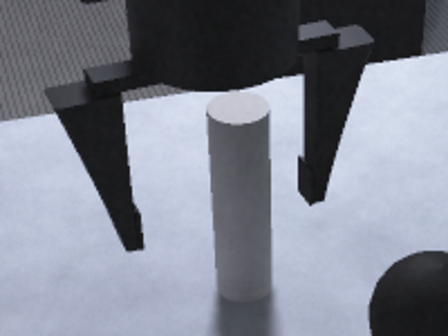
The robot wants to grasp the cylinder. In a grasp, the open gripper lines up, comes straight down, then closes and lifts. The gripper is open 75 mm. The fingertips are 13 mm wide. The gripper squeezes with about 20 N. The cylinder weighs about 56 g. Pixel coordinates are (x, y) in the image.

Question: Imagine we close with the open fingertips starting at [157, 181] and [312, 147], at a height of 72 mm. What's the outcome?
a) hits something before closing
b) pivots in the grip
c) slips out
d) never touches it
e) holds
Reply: e
